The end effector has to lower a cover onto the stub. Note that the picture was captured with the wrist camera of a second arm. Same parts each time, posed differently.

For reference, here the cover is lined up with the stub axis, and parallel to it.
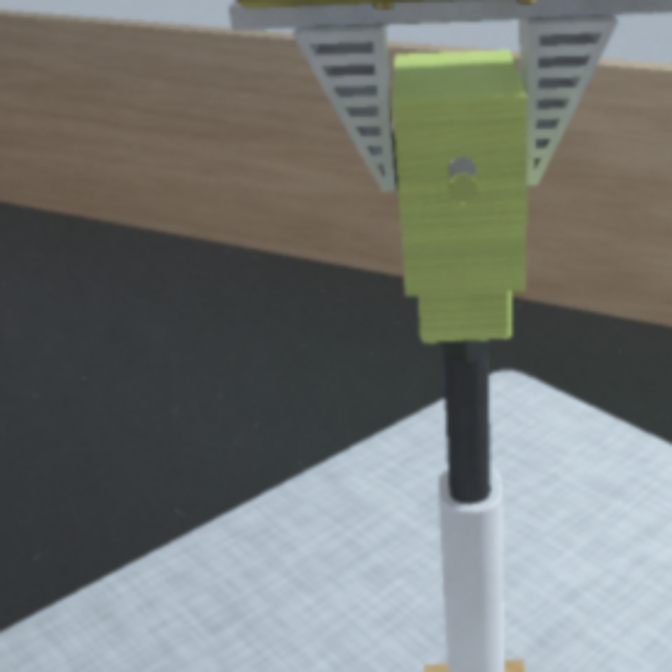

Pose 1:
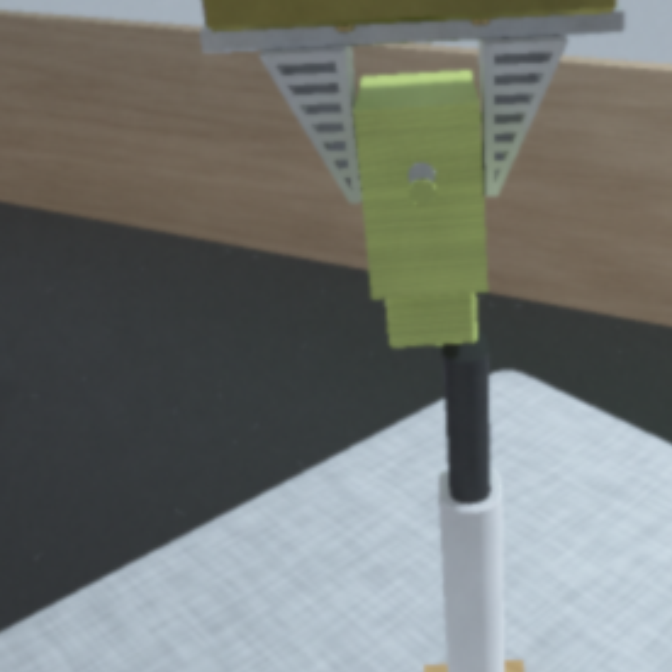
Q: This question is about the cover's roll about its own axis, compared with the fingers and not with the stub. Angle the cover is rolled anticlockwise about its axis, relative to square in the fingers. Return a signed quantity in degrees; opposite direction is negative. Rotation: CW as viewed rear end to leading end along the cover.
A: 0

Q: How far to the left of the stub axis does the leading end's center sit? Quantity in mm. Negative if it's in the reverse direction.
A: 9.3

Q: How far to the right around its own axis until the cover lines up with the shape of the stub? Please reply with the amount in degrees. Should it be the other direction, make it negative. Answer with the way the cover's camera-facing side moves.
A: 0

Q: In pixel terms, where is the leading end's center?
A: [433, 322]

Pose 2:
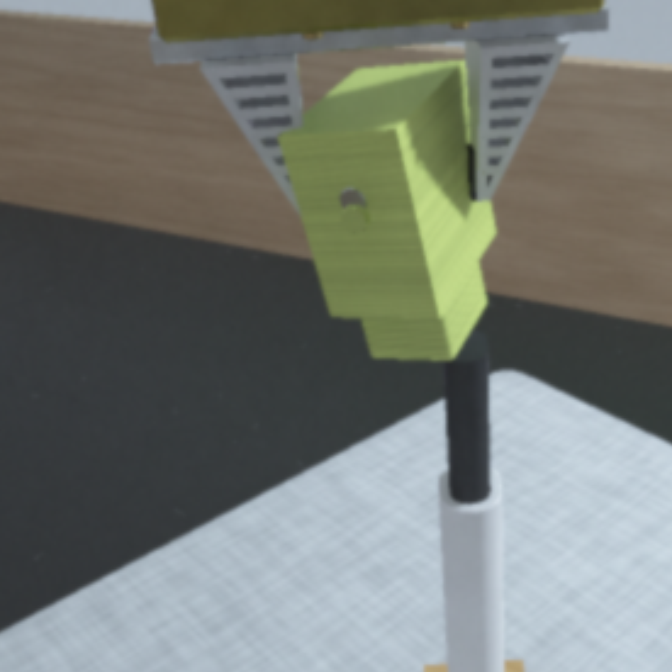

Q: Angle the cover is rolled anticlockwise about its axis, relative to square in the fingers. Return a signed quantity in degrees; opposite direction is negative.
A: -29

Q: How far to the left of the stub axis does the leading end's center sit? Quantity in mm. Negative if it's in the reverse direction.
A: 9.9

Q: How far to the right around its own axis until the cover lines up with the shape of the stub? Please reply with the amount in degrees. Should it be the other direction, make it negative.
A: 22

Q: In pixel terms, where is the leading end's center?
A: [430, 328]
